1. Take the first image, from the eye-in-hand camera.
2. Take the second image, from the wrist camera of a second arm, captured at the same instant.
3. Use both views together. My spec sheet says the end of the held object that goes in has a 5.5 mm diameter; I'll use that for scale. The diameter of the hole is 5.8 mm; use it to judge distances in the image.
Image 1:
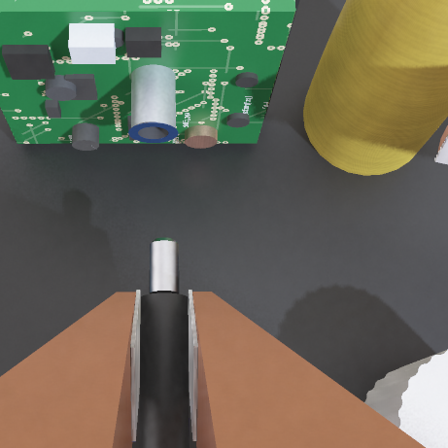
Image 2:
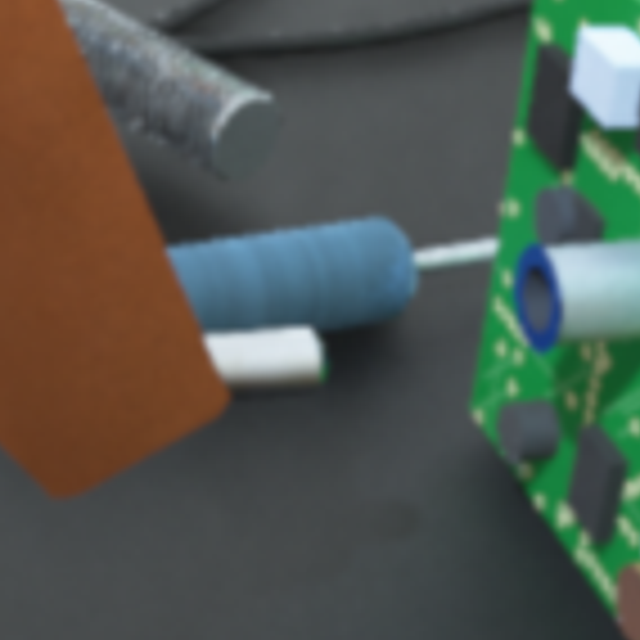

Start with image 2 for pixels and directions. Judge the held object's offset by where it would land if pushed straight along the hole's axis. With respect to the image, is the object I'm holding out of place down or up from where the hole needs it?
down

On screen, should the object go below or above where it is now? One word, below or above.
above
